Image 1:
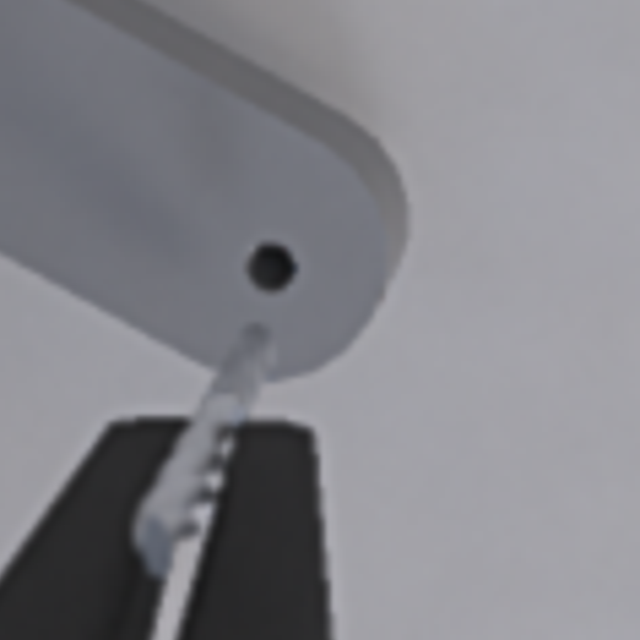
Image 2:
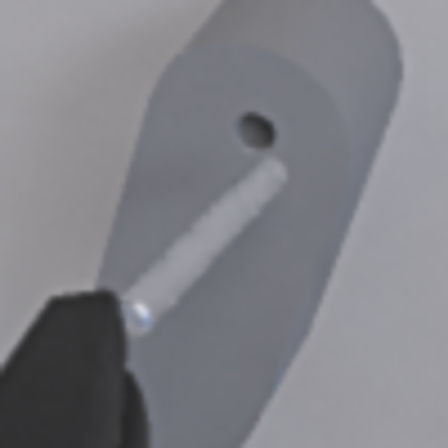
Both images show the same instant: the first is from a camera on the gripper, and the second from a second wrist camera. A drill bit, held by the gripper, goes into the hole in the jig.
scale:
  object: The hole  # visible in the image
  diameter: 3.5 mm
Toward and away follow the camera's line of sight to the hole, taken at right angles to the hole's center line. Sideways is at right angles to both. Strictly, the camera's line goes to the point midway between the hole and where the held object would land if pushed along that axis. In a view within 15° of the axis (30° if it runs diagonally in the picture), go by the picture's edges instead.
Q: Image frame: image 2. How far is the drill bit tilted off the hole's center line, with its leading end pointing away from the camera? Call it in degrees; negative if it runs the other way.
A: 1
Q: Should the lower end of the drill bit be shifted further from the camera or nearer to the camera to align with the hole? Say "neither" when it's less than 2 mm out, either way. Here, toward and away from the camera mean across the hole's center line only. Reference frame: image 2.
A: Further
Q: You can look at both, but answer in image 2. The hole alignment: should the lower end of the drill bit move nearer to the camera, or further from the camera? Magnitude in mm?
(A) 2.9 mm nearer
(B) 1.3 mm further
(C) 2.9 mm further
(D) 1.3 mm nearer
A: C
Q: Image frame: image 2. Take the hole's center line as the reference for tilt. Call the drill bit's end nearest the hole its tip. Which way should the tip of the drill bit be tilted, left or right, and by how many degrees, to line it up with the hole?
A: Left, 5 degrees
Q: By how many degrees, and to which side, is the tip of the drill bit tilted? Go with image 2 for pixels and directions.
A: 5° to the right
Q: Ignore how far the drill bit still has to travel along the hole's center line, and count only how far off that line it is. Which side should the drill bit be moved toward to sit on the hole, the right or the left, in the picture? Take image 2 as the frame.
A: left
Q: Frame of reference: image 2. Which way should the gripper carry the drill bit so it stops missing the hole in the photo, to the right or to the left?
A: It should carry it to the left.
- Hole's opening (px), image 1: (270, 267)
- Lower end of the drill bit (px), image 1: (256, 344)
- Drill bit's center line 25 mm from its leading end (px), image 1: (224, 410)
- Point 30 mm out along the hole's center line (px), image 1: (197, 353)
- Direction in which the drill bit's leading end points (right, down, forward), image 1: [-0.02, -0.17, 0.99]
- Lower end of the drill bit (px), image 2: (270, 171)
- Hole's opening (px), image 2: (254, 133)
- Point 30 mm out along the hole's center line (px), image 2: (122, 315)
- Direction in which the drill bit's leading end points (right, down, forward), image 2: [0.36, -0.45, 0.82]
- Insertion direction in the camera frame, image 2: [0.30, -0.52, 0.80]
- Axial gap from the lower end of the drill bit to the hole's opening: 7.6 mm
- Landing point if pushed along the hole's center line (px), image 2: (298, 130)
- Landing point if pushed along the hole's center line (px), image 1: (273, 323)
